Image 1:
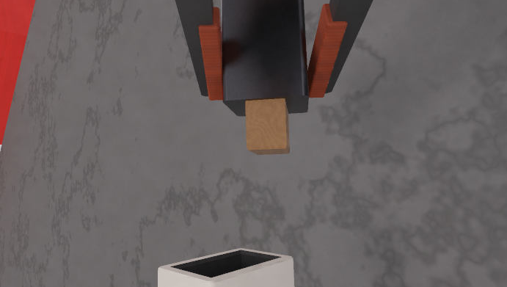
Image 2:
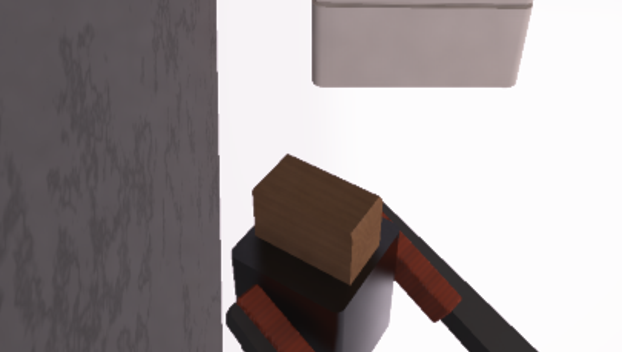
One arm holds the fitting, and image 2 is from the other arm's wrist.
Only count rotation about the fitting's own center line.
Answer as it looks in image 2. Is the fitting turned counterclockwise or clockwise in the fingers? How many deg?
counterclockwise, 10.2 deg
